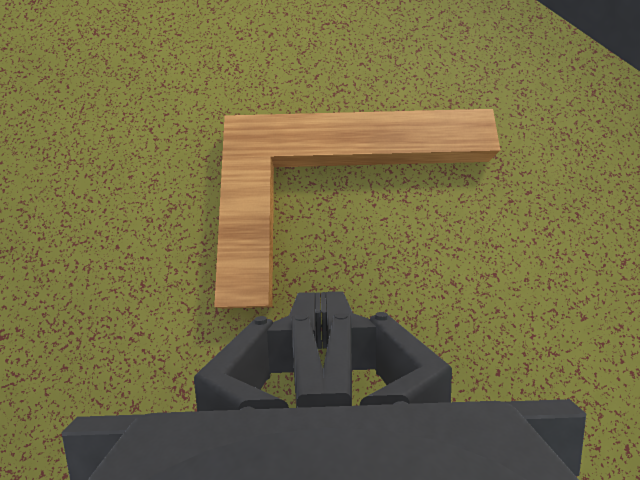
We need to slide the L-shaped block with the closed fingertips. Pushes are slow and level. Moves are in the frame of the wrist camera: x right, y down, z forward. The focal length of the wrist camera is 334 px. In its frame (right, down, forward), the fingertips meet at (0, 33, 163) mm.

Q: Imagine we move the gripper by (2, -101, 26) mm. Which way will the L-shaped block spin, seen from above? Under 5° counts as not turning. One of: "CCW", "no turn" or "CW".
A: no turn
